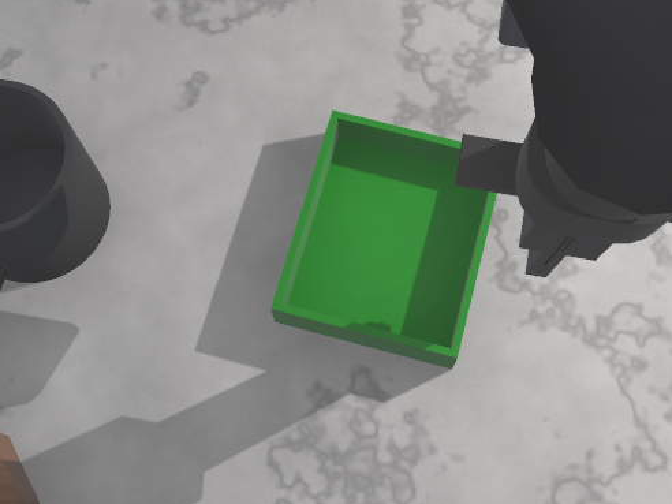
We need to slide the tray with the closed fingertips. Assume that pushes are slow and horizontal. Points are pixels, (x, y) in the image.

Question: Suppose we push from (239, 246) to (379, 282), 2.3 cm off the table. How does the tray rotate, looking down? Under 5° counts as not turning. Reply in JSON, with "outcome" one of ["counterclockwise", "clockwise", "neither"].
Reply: {"outcome": "counterclockwise"}

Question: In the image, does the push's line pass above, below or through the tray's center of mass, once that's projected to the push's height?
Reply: Below it

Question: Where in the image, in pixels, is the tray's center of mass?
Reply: (390, 240)

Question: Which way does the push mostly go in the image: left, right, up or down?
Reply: right
